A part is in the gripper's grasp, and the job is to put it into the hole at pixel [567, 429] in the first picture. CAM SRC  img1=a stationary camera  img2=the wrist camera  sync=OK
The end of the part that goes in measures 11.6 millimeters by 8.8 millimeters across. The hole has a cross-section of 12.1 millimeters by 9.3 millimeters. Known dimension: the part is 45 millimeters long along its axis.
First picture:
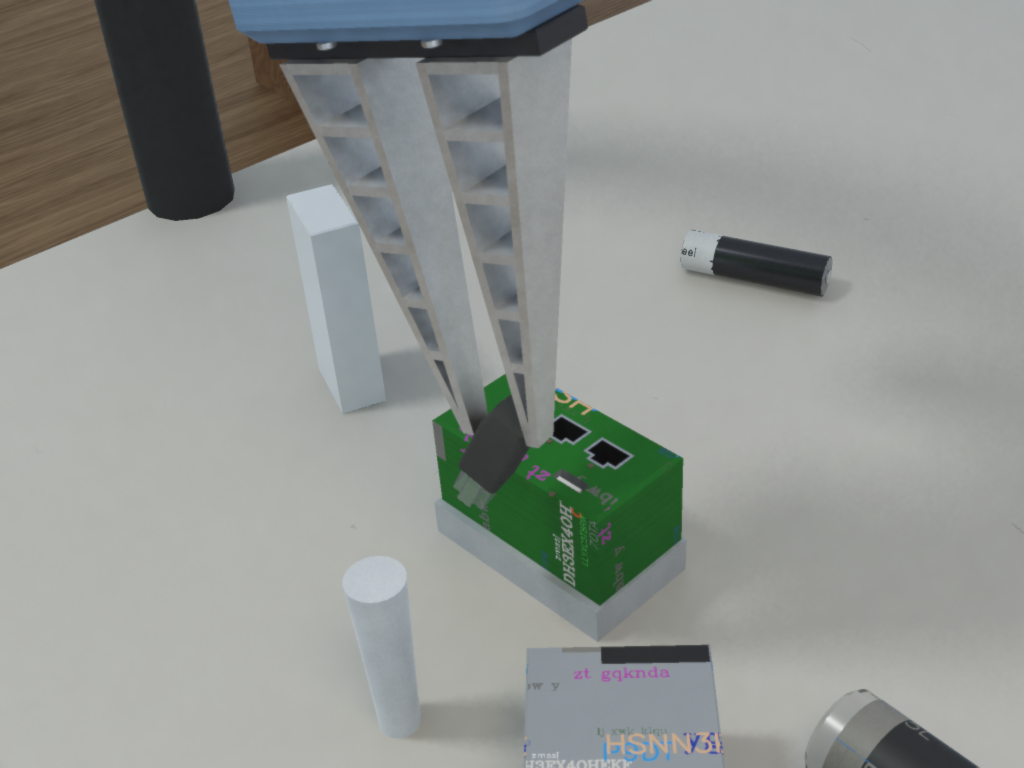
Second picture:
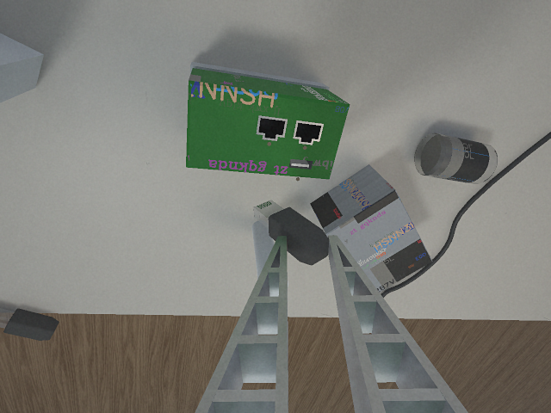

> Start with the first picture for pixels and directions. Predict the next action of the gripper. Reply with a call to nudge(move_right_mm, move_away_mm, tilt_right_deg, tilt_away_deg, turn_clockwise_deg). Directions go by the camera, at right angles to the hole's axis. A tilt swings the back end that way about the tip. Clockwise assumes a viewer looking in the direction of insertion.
nudge(31.8, 30.6, -20, 19, 11)
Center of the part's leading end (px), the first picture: (473, 492)
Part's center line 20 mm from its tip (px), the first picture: (491, 460)
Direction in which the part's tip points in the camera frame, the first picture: [-0.30, 0.55, 0.78]
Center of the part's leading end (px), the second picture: (262, 208)
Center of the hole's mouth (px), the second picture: (271, 126)
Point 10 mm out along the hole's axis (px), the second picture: (275, 133)
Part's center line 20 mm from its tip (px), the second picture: (285, 225)
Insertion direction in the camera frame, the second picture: [-0.19, -0.51, 0.84]
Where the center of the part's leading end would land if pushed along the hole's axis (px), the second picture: (261, 205)
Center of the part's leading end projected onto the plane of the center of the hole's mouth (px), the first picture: (473, 498)
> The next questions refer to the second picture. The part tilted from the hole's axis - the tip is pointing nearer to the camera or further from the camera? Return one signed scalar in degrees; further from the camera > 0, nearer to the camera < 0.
-10.2
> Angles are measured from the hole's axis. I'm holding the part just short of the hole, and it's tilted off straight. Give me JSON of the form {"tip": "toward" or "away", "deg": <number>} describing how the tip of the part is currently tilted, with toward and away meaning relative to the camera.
{"tip": "toward", "deg": 10.2}
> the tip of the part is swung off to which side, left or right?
left
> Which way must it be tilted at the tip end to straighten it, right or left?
right
